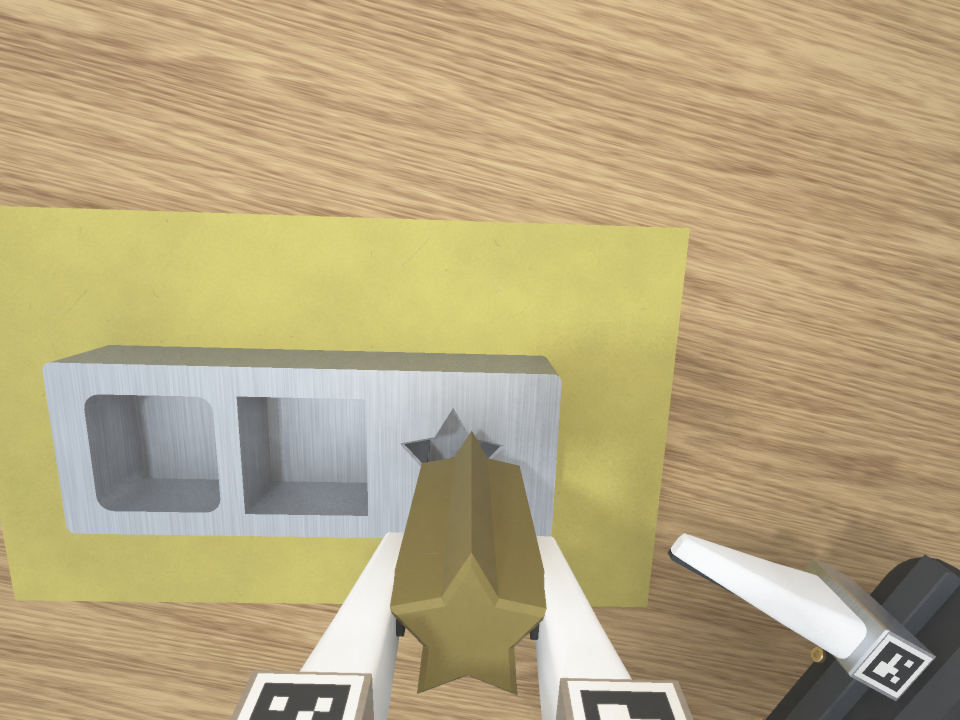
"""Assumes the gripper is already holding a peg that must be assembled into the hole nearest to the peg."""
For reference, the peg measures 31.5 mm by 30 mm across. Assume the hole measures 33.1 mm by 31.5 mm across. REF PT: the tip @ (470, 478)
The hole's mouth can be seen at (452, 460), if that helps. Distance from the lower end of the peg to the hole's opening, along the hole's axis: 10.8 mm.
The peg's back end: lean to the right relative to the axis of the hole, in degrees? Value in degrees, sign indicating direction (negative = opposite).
-0.6
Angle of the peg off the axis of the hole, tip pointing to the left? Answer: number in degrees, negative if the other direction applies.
-0.6
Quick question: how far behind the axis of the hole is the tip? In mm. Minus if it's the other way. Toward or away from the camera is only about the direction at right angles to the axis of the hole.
1
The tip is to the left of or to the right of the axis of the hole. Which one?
right
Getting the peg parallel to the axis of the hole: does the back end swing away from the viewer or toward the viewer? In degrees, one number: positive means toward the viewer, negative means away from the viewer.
-2.4
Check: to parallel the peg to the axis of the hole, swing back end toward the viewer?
no
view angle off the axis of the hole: 23.4°
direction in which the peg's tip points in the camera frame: [-0.01, -0.18, 0.98]
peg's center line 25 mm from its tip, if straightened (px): (470, 516)
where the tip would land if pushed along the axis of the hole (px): (470, 464)
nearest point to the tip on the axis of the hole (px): (451, 474)
